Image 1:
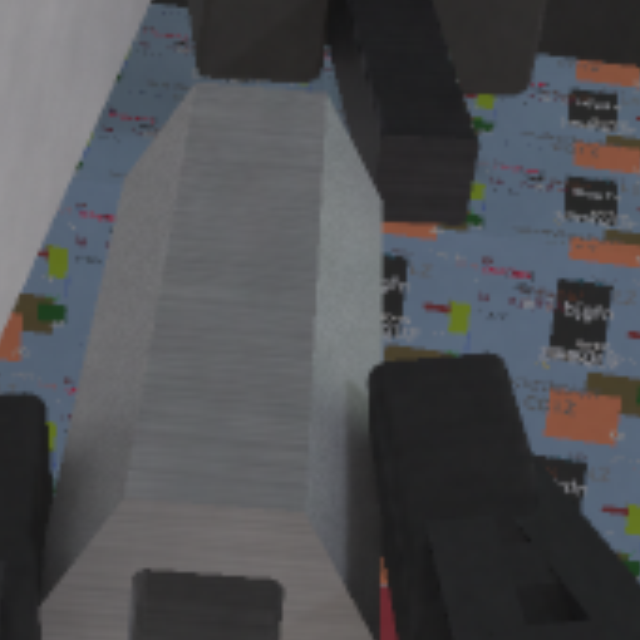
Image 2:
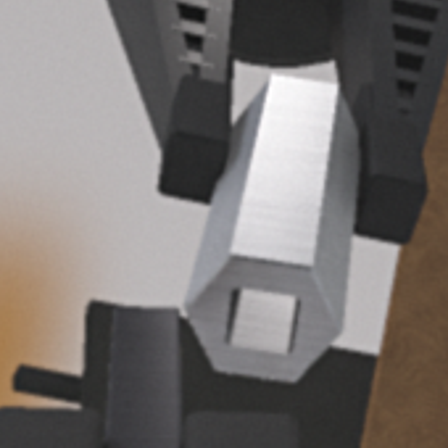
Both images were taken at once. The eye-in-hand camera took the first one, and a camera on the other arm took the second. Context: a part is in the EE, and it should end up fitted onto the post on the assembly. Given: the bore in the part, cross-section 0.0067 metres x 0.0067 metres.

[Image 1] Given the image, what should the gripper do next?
Tilt the part's back end 7° right and 7° farther from the camera, pivoting on its leading end. Twist it 3° clockwise, as seen from its back end. Move the part 10.5 mm right and 4.1 mm farther from the camera. Then slide it straight on.
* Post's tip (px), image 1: (424, 180)
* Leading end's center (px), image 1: (253, 187)
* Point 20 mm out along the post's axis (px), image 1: (479, 375)
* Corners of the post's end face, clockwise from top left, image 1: (382, 134), (481, 139), (465, 225), (367, 221)
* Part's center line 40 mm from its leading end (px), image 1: (207, 599)
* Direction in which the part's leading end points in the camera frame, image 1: [0.00, -0.27, 0.96]
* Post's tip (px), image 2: (146, 335)
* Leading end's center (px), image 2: (262, 321)
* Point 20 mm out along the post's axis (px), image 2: (149, 243)
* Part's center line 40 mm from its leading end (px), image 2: (295, 142)
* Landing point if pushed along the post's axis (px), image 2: (263, 334)
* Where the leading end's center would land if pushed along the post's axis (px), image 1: (249, 164)
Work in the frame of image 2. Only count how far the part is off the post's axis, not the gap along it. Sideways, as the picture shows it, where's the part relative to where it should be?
Too far right
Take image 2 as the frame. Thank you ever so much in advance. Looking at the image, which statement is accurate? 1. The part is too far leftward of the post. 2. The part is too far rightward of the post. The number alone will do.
2
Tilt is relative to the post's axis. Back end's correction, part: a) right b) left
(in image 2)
b
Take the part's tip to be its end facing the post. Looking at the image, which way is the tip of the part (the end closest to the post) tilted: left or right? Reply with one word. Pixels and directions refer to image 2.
left
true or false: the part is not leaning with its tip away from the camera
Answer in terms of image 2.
false
